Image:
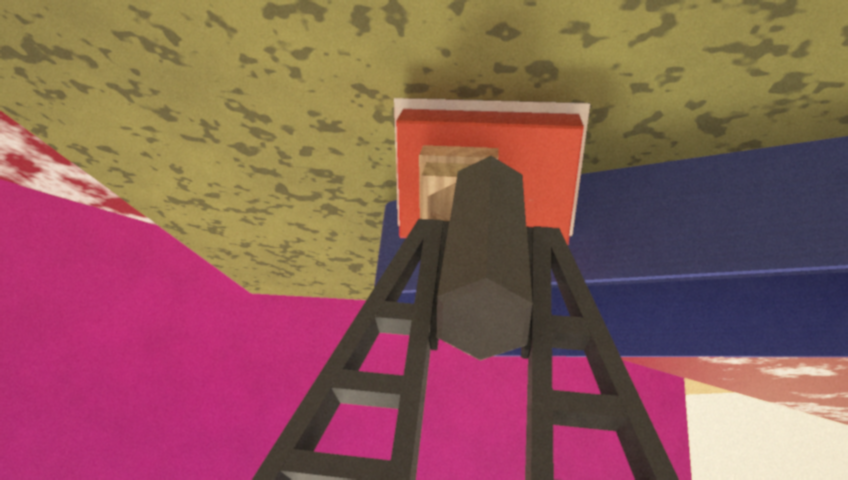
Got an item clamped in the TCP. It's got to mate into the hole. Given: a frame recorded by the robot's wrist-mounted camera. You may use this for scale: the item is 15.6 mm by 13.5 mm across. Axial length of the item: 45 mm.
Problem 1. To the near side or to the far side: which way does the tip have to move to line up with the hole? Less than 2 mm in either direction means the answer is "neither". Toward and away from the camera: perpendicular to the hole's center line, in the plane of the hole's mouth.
far side
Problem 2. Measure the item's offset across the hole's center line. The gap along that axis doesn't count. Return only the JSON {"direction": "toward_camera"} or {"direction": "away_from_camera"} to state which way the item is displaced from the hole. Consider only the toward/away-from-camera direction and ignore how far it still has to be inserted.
{"direction": "toward_camera"}
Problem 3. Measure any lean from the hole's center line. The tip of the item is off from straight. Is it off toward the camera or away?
toward
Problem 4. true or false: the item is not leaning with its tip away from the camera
true
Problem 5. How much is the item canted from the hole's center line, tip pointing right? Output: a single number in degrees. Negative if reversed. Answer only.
-1.0
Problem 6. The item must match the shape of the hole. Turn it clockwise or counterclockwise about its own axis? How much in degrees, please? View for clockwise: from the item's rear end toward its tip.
counterclockwise, 0.8 degrees
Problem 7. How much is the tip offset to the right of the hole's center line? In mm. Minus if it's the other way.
7.3
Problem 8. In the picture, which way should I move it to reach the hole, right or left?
left
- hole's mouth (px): (454, 211)
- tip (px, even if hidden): (488, 187)
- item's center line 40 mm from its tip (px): (483, 302)
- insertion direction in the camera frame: [0.13, -0.48, 0.87]
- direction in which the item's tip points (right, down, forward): [0.12, -0.52, 0.85]
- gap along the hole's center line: 27.1 mm
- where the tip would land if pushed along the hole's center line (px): (492, 145)
